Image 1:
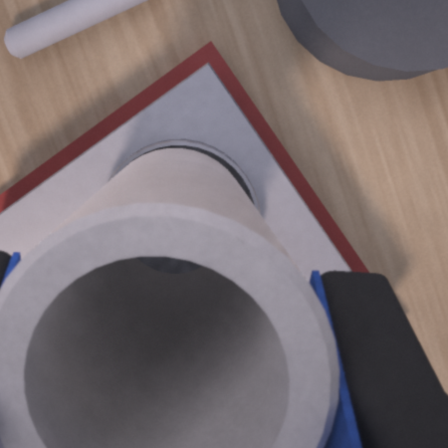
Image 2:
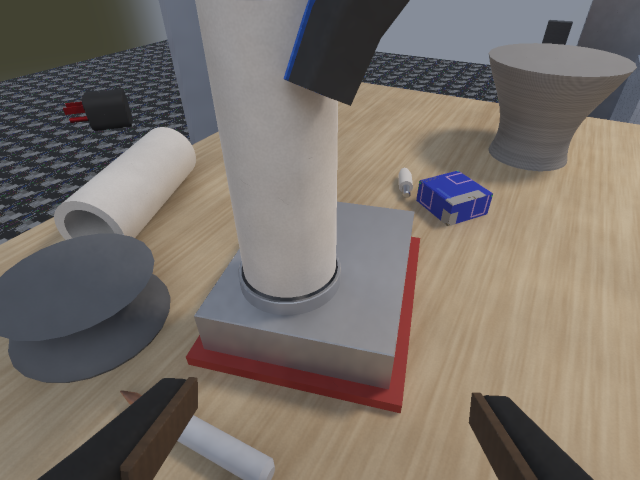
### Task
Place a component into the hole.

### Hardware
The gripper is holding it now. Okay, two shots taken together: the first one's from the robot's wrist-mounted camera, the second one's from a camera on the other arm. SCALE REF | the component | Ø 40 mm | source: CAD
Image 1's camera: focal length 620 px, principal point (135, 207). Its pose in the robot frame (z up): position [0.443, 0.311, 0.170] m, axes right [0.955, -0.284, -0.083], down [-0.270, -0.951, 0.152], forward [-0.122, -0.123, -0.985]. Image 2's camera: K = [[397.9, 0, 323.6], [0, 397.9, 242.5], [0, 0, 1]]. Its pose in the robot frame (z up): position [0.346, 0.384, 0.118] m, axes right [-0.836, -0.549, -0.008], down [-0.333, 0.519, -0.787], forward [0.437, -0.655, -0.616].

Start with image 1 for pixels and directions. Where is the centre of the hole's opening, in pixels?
(178, 222)
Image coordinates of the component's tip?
(174, 221)
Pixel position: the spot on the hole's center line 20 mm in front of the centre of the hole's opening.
(177, 236)
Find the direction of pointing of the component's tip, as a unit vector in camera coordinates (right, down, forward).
[0.08, -0.15, 0.98]
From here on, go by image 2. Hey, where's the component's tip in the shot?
(290, 264)
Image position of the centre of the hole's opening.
(289, 265)
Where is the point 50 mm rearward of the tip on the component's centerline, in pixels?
(281, 158)
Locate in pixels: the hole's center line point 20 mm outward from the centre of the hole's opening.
(286, 229)
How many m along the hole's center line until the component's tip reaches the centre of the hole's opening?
0.002 m
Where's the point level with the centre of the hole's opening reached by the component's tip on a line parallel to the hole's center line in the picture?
(290, 267)
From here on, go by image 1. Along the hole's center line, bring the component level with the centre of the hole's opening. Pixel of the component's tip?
(174, 220)
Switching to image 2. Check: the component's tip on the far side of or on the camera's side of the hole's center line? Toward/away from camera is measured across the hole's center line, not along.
camera's side
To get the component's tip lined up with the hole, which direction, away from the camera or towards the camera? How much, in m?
away, 0.001 m
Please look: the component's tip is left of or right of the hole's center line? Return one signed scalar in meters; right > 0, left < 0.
0.000
